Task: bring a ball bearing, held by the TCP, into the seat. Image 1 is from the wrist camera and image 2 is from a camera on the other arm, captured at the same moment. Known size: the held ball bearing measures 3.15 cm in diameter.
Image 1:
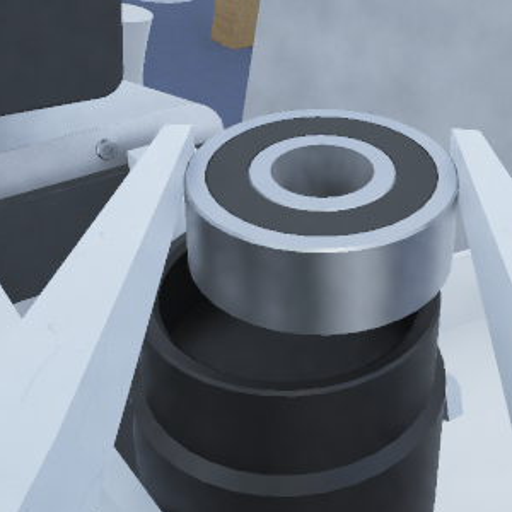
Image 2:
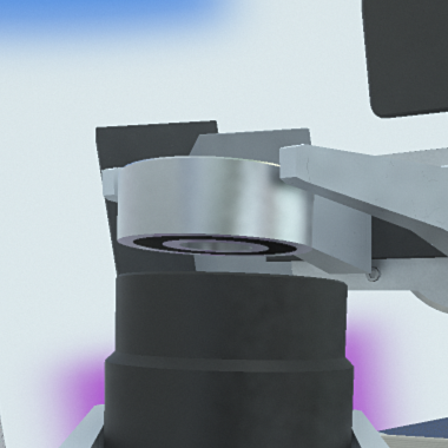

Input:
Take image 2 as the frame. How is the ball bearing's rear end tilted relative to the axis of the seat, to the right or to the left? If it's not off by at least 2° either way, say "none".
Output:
none
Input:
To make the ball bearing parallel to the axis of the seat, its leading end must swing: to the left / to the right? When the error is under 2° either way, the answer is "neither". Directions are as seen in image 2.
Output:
neither
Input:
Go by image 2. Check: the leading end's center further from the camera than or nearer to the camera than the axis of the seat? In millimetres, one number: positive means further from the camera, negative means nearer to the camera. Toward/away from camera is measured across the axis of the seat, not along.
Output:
2
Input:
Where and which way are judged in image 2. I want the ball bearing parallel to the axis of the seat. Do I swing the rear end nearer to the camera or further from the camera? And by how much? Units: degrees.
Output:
0°
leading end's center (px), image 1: (321, 246)
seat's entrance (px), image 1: (291, 283)
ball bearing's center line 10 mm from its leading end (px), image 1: (322, 174)
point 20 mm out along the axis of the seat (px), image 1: (291, 140)
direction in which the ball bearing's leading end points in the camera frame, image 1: [-0.03, 0.91, 0.41]
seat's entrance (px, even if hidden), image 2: (233, 280)
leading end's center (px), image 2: (215, 246)
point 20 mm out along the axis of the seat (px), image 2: (236, 154)
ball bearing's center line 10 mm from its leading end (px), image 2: (217, 184)
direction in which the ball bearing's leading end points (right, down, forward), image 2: [-0.03, 1.00, 0.07]
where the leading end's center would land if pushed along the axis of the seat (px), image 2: (215, 280)
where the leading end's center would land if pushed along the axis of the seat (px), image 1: (320, 284)
